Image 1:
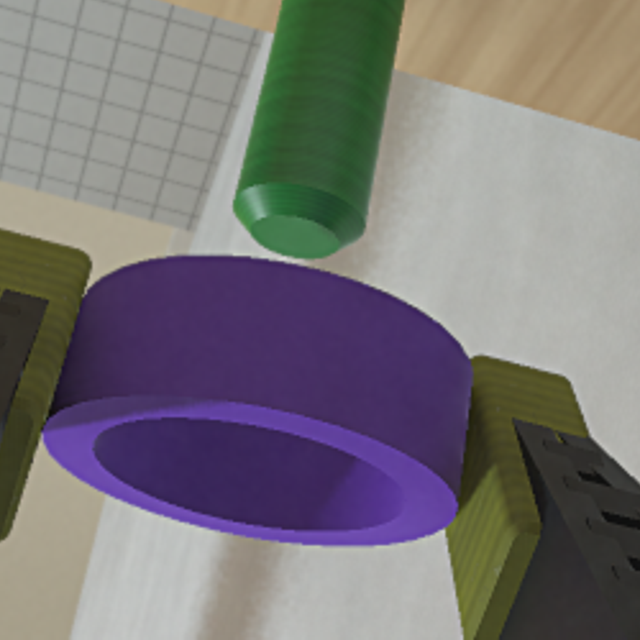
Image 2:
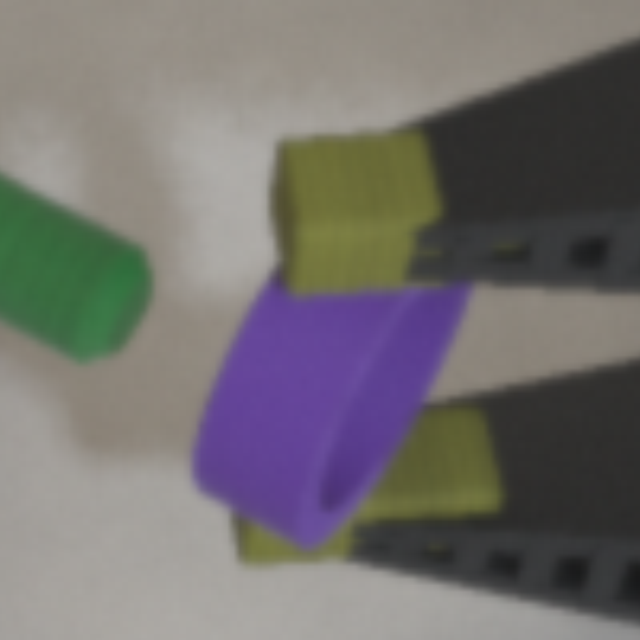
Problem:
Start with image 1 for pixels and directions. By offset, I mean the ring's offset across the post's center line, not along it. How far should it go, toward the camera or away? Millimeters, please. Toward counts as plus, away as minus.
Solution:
-5.0 mm
